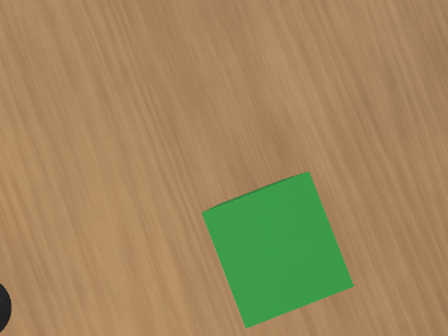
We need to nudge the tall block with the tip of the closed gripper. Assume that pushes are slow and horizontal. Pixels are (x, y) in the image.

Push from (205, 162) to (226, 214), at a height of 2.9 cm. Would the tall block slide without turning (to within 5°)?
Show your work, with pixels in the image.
In the image, it goes mostly down.
The center of mass is at (268, 234). Projected to the push's height, it's at (266, 230).
The push's line passes left of the center of mass.
Pushing down, left of the center of mass, turns it counterclockwise.
Answer: No
